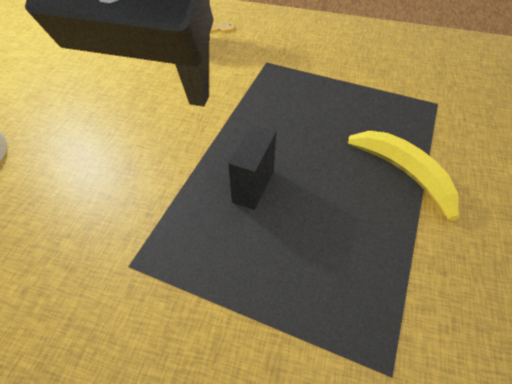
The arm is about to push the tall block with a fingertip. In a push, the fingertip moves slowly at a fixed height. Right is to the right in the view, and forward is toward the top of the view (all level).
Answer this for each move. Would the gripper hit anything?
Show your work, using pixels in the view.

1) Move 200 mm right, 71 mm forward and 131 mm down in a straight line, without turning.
Path of the gripper's tip: [199, 102] to [401, 155]
Height above the table: 141 mm to 11 mm
After 228 mm, a finger hits the banana at [396, 148].
Answer: Yes
